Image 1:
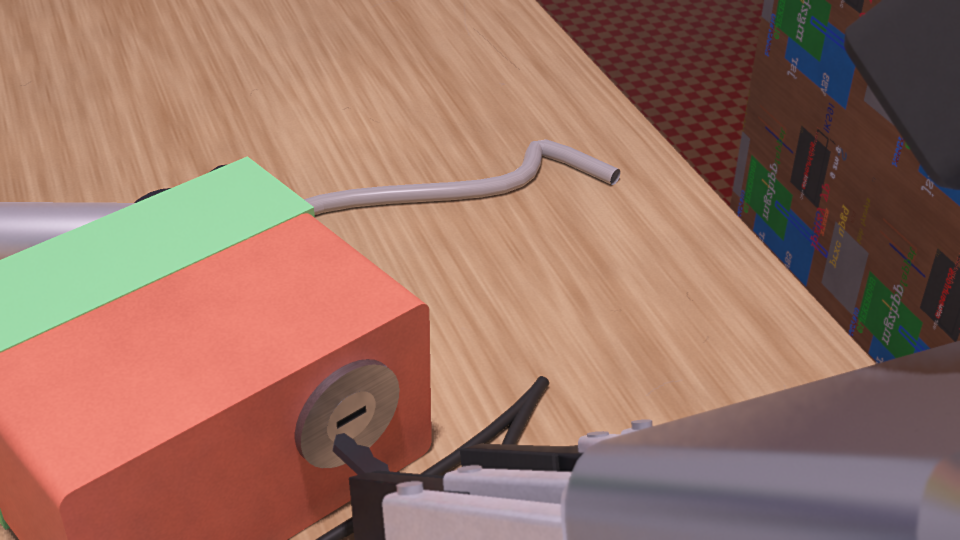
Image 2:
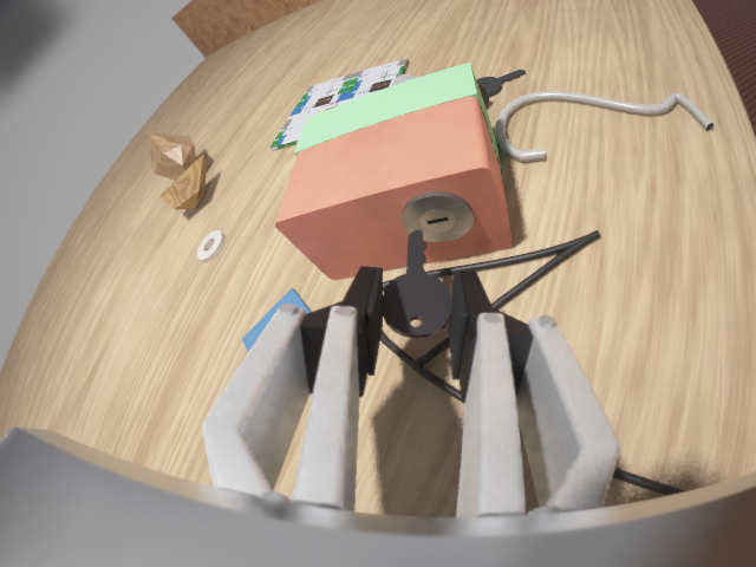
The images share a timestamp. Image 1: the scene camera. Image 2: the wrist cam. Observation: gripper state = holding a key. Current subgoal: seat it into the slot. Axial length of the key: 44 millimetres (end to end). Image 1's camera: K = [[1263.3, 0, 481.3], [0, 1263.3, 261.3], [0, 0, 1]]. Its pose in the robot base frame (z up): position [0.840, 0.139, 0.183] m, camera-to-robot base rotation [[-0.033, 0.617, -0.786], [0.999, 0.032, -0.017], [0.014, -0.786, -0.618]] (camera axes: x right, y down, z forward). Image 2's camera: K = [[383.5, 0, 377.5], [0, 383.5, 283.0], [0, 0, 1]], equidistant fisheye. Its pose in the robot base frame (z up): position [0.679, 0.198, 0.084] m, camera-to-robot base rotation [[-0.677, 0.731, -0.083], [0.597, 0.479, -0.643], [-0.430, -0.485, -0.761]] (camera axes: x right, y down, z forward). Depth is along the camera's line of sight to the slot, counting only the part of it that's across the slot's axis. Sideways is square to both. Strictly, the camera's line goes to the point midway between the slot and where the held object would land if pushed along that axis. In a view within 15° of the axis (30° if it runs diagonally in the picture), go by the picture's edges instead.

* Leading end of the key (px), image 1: (339, 437)
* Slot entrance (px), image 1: (351, 417)
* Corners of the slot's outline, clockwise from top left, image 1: (336, 422), (365, 405), (366, 412), (336, 429)
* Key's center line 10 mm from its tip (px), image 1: (366, 461)
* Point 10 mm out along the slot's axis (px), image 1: (377, 440)
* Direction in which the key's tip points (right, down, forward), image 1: [-0.67, -0.47, 0.58]
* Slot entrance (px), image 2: (437, 220)
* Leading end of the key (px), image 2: (418, 231)
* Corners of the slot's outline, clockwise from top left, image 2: (426, 221), (447, 216), (448, 220), (428, 224)
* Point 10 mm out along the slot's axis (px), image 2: (437, 240)
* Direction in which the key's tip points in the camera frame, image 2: [0.08, -0.86, 0.51]
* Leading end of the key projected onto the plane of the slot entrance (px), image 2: (418, 221)
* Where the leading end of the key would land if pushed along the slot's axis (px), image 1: (325, 424)

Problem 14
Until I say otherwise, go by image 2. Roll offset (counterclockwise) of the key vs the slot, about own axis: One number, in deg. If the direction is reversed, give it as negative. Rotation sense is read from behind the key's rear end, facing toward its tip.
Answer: -22

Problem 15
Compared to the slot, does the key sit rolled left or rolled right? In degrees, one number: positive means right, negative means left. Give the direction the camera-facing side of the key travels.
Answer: +22

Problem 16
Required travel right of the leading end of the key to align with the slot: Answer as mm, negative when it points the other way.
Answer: +7.5

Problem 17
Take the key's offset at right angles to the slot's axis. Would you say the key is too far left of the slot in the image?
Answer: Yes

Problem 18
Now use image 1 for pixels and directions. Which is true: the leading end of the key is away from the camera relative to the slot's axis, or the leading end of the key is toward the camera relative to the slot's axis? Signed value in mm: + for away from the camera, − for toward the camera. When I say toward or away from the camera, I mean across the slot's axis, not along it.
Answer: -5.3
